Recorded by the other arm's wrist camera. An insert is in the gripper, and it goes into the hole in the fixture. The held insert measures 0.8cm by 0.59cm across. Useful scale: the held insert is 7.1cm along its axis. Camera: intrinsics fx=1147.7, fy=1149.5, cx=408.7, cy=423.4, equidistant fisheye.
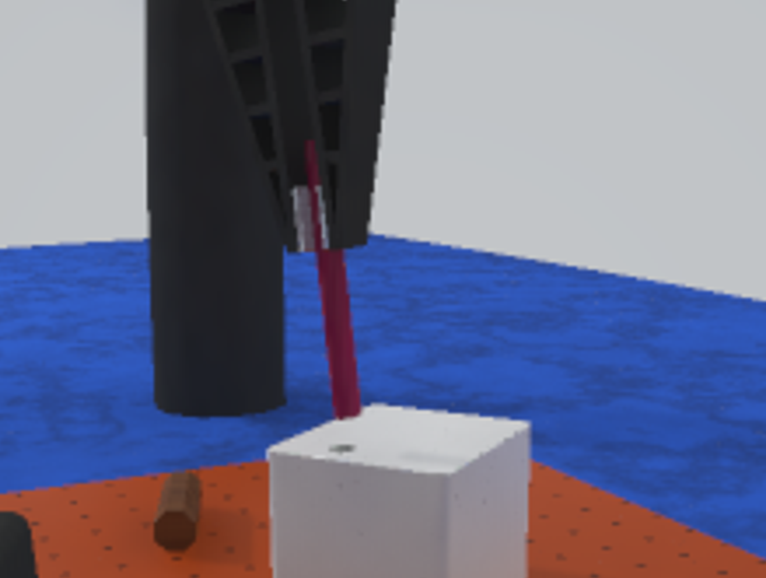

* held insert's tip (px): [348, 416]
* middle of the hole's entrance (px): [342, 448]
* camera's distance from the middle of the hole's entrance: 29.8 cm
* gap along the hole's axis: 8.4 mm
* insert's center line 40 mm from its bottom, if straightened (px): [347, 261]
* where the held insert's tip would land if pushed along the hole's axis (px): [348, 447]
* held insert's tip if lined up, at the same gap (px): [341, 416]

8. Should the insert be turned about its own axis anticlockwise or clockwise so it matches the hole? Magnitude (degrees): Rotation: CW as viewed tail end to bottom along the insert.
Hard to tell from this view: probably between 30.0 degrees clockwise and 23.0 degrees anticlockwise. A closer look or another angle would help.

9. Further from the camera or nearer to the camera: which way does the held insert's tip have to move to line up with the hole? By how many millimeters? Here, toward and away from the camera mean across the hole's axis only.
Hard to tell from this view: somewhere between 12.0 mm nearer and 3.0 mm further. I'd look again from closer, or from another side.

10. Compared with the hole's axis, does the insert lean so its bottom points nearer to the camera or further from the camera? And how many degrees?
nearer, 3.0 degrees

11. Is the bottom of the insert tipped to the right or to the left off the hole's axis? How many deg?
right, 6.0 degrees

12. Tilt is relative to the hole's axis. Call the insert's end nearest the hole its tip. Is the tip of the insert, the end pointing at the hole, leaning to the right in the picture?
Yes
